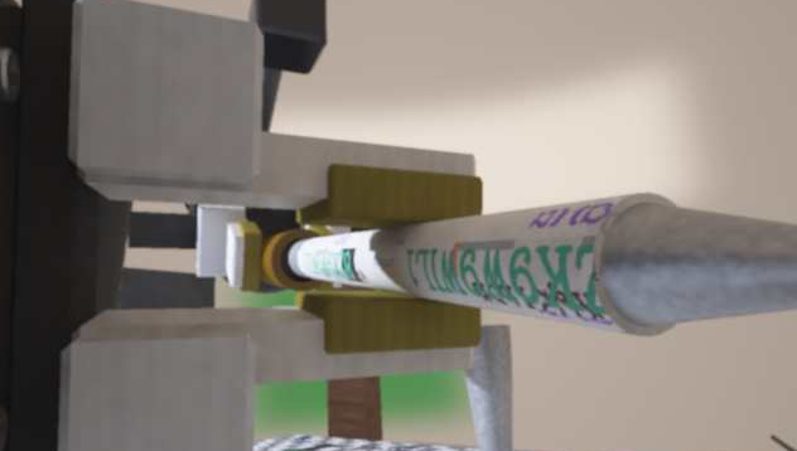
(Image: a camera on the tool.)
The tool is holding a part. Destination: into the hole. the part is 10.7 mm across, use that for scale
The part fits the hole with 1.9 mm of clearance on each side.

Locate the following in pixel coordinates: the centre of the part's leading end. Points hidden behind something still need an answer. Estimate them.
x=306, y=258
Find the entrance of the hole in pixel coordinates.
x=302, y=260
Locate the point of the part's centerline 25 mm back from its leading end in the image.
x=327, y=258
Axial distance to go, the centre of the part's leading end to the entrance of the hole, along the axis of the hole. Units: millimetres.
Hard to tell from nearly end-on: about 14 to 32 mm. A side view would settle it.
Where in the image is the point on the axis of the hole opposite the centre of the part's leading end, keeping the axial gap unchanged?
x=316, y=260
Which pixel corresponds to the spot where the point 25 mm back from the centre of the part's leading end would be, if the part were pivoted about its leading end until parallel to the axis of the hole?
x=327, y=257
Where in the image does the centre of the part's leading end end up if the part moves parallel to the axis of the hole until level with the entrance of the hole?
x=294, y=258
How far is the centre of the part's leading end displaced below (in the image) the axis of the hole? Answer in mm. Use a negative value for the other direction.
-1
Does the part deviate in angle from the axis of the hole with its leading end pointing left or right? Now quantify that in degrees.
0.0°
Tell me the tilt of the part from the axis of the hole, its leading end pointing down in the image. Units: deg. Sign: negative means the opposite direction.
-0.4
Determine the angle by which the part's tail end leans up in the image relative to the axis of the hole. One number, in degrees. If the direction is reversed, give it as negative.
-0.4
